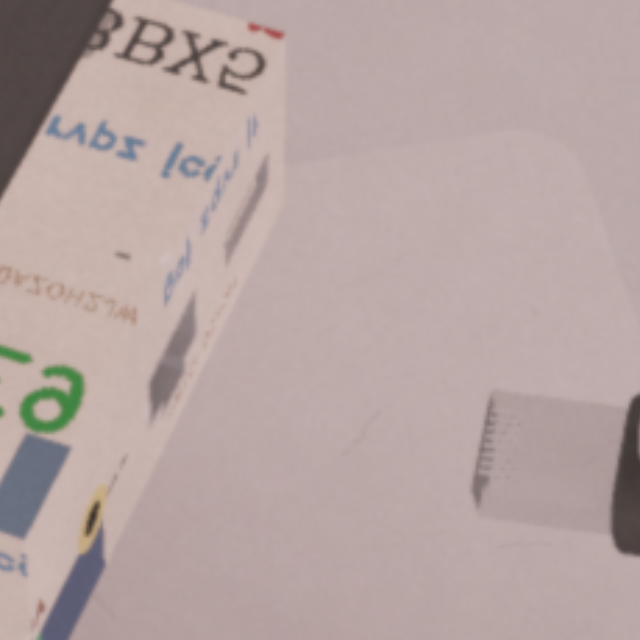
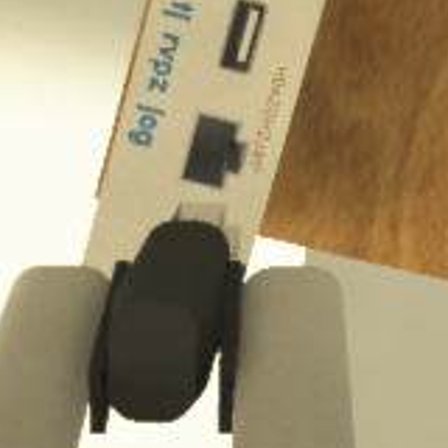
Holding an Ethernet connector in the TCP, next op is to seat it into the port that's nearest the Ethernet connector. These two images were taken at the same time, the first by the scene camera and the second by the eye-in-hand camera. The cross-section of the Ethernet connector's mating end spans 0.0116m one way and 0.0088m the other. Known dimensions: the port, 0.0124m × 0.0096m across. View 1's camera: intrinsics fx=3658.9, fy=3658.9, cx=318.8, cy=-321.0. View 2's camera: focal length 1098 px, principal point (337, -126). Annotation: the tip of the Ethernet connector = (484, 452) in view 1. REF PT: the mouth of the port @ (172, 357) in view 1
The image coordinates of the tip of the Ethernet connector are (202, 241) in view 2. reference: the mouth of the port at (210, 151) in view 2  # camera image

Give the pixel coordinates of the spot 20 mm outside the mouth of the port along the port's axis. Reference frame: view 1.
(346, 412)

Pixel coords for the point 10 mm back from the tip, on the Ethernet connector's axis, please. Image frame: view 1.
(577, 465)

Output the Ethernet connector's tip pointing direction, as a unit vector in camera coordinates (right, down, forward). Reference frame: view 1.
[-0.96, -0.08, 0.25]

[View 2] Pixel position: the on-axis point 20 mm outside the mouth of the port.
(205, 199)

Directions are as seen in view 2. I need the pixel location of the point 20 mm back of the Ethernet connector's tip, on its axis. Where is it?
(180, 292)

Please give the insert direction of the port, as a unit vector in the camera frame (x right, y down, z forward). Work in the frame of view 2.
[-0.08, -0.14, 0.99]

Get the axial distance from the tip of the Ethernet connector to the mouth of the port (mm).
35.3

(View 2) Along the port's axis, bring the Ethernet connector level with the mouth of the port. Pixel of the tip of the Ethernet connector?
(211, 149)

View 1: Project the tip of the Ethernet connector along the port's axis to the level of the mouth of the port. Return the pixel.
(173, 355)

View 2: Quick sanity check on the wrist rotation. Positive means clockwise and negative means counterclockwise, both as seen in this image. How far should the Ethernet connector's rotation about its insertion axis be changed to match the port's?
14°

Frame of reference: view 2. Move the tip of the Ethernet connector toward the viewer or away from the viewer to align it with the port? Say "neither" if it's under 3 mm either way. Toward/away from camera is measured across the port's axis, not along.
neither

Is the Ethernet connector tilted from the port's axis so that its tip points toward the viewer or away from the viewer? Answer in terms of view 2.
Away

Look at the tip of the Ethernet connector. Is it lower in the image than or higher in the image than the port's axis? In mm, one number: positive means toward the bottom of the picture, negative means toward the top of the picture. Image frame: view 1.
-0.3
